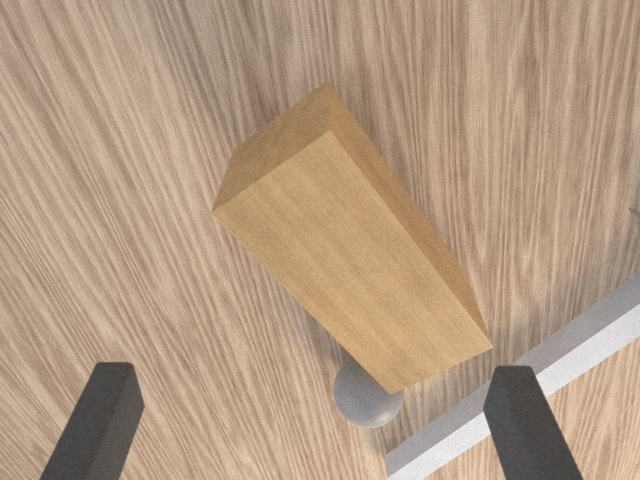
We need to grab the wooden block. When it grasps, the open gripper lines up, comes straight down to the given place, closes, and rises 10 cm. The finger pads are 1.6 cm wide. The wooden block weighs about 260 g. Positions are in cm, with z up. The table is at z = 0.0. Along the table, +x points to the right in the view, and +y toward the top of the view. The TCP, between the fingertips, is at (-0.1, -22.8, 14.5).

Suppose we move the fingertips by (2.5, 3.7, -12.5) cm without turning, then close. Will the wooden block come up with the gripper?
No.
